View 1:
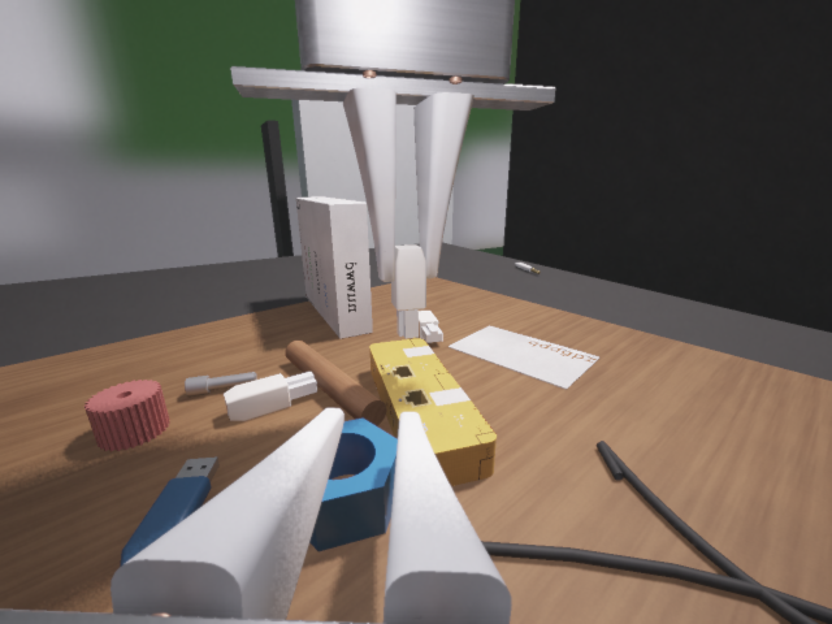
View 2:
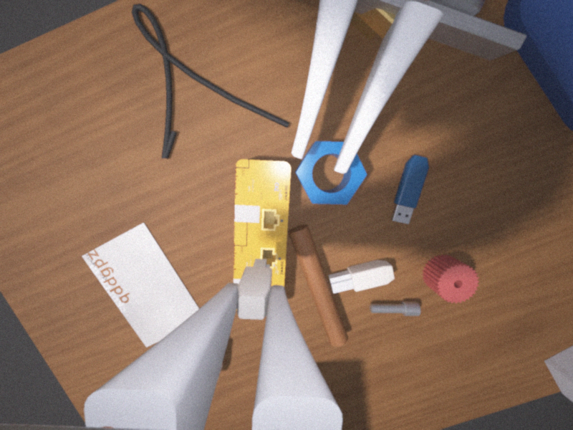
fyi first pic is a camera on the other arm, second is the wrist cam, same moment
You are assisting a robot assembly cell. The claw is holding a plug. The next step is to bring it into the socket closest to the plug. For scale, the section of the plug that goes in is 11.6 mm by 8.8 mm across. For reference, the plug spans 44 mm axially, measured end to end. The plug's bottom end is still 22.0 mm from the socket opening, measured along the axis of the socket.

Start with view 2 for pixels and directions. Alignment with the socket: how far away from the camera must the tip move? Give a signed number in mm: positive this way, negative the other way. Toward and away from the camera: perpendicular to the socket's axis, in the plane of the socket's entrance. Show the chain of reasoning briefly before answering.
View 2: tip at (260, 268), socket at (267, 258)
View 1: tip at (408, 333), socket at (404, 371)
Let g be the gap along the axis, d the offset away from view 2's camera, and s the offset to the right in view 2
s ≈ -2.8 mm
In view 2 it looks 6.4 mm out along the axis: 0.35 g + 0.94 d + 0.02 s = 6.4
In view 1 it looks 18.8 mm out along the axis: 0.88 g + 0.47 d - 0.04 s = 18.8
Solving: g = 21.9 mm, d = -1.3 mm
Answer: +1.3

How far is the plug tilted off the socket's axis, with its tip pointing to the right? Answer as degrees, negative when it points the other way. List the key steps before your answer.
Tip at (260, 268)
30 mm back along its center line: (255, 292)
If it were straight, that would be at (255, 292)
The difference has a component of 0.0 px to the left
At about 2.09 px/mm, that's 0.0 / 2.09 = 0.0 mm
Its tail end leans asin(0.0 / 30) = 0° that way
Answer: 0
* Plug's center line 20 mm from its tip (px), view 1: (408, 296)
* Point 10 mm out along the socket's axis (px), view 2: (266, 263)
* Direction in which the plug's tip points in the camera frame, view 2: [-0.01, -0.19, 0.98]
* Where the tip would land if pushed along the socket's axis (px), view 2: (263, 255)
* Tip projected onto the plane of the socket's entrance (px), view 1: (409, 372)

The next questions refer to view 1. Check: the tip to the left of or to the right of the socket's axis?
Right

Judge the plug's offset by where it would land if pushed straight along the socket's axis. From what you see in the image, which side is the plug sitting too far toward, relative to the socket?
The right
